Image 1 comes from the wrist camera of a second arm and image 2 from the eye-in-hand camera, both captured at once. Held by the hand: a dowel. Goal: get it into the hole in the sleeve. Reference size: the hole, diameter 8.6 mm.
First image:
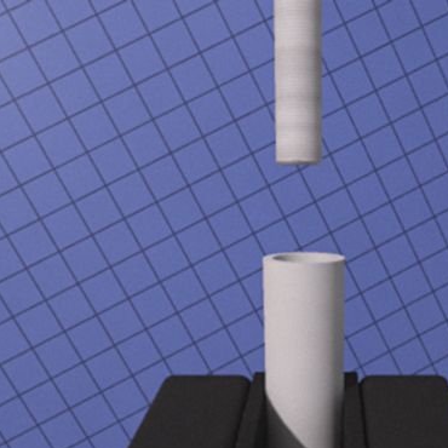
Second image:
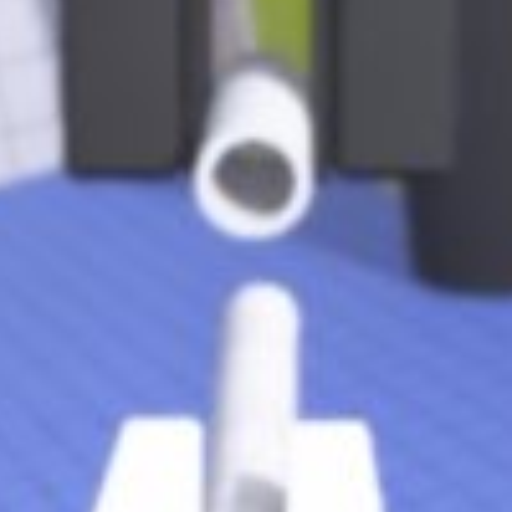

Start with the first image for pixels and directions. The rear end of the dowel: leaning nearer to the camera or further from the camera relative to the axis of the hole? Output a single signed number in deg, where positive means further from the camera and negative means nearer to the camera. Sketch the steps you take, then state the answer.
If it were straight, the dowel would be seen about 90° from end-on
It's seen about 92° from end-on
Its rear end leans 92 - 90 = 2° further from the camera, so its tip points nearer to the camera
Final answer: +2
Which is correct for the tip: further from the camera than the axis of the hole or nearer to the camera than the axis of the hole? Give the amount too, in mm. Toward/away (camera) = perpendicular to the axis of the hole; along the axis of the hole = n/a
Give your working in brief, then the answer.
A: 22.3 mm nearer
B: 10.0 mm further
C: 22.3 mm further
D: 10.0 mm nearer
The first image: tip at [299, 164], hole at [303, 257]
The second image: tip at [260, 317], hole at [253, 181]
Let g be the gap along the axis, d the offset away from the first image's camera, and s the offset to the right in the first image
s ≈ -0.6 mm
In the first image it looks 13.5 mm out along the axis: 0.99 g + 0.13 d = 13.5
In the second image it looks 12.6 mm out along the axis: 0.25 g + 0.96 d + 0.14 s = 12.6
Solving: g = 12.3 mm, d = 10.0 mm
Final answer: B
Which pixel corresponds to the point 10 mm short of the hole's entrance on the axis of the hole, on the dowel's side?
[303, 182]
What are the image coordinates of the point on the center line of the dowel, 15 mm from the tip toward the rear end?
[298, 55]
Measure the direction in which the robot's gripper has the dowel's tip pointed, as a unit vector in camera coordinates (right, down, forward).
[0.00, 0.98, 0.20]
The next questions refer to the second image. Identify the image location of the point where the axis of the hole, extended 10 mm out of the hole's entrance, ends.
[250, 207]
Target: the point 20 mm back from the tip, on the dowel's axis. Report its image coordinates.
[254, 397]
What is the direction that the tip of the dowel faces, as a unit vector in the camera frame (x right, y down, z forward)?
[0.03, -0.36, 0.93]
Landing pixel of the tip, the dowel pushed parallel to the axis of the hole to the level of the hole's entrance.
[263, 279]
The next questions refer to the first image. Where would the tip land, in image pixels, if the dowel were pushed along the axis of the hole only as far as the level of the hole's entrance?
[299, 248]
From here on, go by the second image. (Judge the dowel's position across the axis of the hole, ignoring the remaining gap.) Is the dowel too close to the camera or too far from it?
Too far
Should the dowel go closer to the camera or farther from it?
Closer
